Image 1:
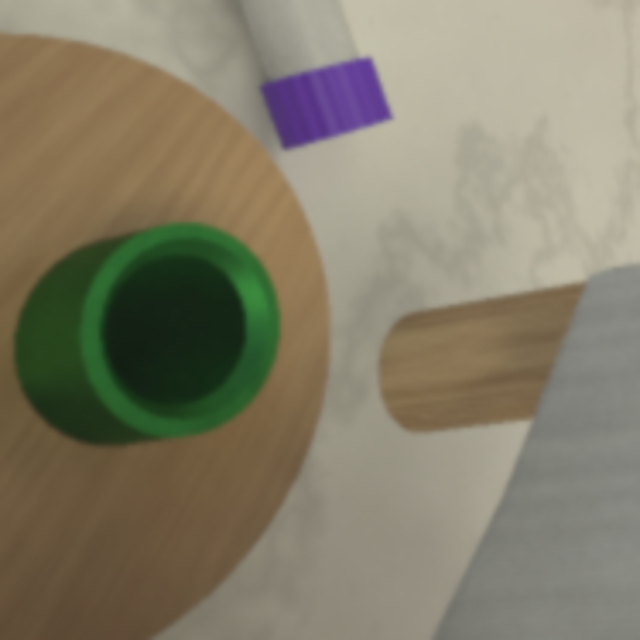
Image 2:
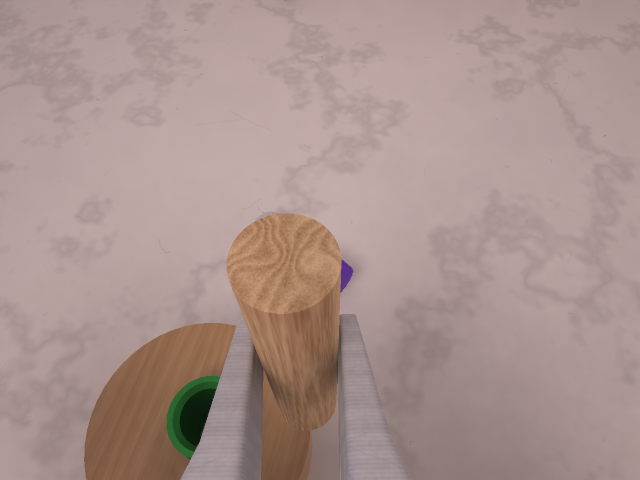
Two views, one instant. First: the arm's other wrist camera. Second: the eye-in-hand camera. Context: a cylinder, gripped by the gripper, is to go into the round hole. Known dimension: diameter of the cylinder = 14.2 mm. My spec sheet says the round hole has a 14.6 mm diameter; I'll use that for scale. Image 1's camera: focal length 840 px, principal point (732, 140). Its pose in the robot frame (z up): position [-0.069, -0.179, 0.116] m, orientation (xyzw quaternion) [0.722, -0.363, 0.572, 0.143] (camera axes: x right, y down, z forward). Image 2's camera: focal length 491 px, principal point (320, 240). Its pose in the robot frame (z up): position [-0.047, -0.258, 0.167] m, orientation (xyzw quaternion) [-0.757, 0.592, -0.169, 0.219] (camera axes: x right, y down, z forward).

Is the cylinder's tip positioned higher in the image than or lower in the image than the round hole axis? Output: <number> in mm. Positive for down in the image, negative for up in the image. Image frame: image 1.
8.7
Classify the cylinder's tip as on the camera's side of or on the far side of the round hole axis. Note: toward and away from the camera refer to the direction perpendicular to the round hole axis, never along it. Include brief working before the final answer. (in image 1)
Image 1: tip at (421, 370), round hole at (192, 326)
Image 2: tip at (307, 399), round hole at (207, 416)
Let g be the gap along the axis, d the offset away from image 1's camera, and s the offset downward in image 1
s ≈ 8.7 mm
In image 1 it looks 22.1 mm out along the axis: 0.62 g + 0.78 d - 0.06 s = 22.1
In image 2 it looks 19.4 mm across the axis (right is positive): 0.94 d - 0.35 s = 19.4
Solving: g = 6.4 mm, d = 23.9 mm
Final answer: far side
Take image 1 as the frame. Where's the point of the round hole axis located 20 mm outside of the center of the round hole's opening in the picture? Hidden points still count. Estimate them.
(355, 294)
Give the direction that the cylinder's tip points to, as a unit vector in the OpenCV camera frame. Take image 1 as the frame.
[-0.92, 0.21, 0.32]
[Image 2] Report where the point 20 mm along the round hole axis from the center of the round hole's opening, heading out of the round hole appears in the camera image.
(189, 395)
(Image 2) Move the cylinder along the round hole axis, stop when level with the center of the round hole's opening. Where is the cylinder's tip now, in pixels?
(308, 406)
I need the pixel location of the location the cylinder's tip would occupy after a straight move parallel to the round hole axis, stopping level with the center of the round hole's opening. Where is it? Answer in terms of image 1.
(380, 377)
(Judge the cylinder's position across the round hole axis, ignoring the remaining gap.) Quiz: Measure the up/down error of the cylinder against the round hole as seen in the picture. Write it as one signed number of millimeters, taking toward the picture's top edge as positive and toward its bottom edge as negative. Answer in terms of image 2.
+2.4 mm
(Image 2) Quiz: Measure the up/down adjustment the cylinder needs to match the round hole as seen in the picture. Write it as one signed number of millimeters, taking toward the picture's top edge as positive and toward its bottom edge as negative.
-2.4 mm
